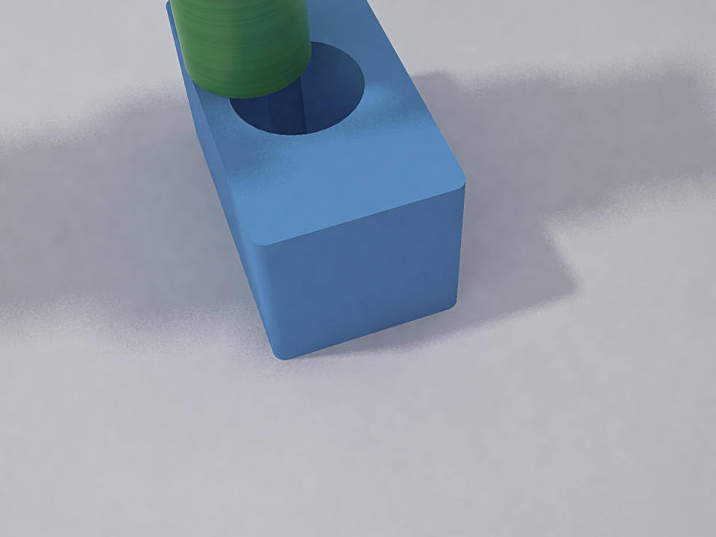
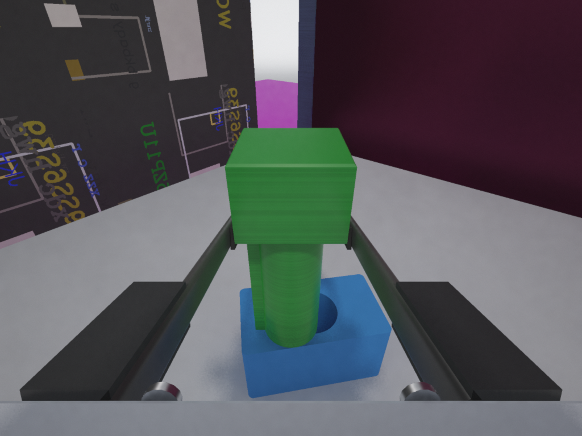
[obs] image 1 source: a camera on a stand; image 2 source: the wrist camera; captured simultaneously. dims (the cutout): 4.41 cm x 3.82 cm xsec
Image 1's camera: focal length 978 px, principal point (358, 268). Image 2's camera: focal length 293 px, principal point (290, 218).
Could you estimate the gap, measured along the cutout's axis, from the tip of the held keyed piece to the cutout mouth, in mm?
1.2 mm
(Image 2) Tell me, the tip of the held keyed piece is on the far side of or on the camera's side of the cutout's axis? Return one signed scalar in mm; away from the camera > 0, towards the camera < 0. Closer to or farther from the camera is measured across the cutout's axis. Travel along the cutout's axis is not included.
-12.9
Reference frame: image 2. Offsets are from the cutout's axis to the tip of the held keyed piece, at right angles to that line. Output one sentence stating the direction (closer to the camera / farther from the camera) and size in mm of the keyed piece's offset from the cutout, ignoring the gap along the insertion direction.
The keyed piece is 12.9 mm closer to the camera.
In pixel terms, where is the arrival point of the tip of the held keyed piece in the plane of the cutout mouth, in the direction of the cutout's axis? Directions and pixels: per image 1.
(248, 56)
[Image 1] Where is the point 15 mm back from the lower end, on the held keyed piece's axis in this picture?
(240, 11)
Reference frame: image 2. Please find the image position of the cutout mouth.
(311, 310)
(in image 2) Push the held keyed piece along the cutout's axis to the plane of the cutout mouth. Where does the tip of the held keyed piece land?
(290, 324)
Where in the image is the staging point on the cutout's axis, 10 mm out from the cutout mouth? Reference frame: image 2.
(311, 301)
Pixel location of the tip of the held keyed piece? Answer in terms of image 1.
(247, 53)
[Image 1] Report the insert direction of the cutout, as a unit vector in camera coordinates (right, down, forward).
[0.04, 0.60, 0.80]
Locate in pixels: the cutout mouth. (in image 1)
(296, 86)
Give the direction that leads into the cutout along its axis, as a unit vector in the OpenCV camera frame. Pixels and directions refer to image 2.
[0.00, 0.84, 0.54]
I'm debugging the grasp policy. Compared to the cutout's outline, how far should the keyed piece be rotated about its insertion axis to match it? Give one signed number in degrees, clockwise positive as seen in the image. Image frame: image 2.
-9.8°
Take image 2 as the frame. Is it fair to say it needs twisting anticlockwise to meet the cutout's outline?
Yes
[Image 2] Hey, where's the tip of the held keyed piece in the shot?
(290, 323)
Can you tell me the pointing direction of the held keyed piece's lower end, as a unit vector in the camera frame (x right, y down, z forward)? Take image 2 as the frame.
[0.00, 0.84, 0.54]
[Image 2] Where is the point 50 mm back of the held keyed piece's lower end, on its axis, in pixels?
(290, 270)
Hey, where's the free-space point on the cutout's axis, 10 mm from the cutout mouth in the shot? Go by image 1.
(293, 58)
